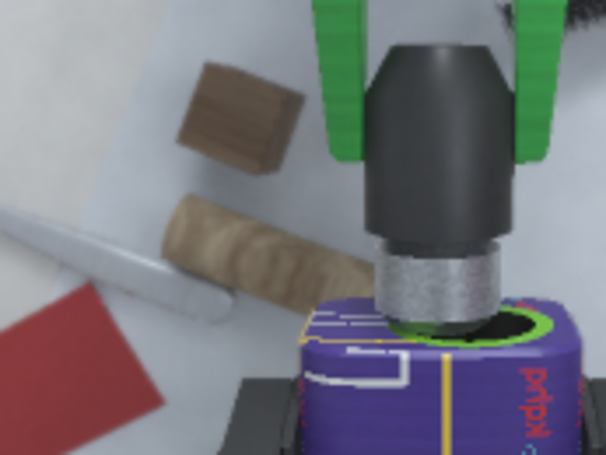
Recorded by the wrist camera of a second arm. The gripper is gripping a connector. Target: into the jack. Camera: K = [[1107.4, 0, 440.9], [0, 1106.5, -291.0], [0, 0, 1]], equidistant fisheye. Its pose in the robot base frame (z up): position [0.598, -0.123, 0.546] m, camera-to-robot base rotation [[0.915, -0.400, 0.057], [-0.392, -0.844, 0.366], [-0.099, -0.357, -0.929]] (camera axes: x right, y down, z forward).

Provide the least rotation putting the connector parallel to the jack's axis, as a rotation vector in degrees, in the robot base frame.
[0, 0, 0]
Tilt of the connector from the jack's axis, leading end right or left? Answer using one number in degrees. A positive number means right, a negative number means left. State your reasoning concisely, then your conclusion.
Leading end at (438, 324)
30 mm back along its center line: (439, 115)
If it were straight, that would be at (438, 115)
The difference has a component of 1.0 px right
At about 7.36 px/mm, that's 1.0 / 7.36 = 0.1 mm
Its back end leans asin(0.1 / 30) = 0° that way
Final answer: 0
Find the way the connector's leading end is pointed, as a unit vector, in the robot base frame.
[-0.40, -0.91, -0.08]
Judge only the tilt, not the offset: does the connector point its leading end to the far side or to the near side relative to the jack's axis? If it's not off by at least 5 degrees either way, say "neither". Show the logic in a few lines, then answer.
If it were straight, the connector would be seen about 74° from end-on
It's seen about 74° from end-on
Its back end leans 74 - 74 = 0°
Final answer: neither
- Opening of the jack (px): (470, 324)
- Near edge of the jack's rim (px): (471, 342)
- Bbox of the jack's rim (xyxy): [405, 308, 536, 342]
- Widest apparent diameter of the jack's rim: 131 px
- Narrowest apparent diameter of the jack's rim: 34 px
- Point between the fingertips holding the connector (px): (438, 161)
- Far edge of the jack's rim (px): (469, 308)
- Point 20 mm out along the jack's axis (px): (470, 187)
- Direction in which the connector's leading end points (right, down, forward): [0.00, 0.96, -0.28]
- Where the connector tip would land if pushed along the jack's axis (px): (438, 325)
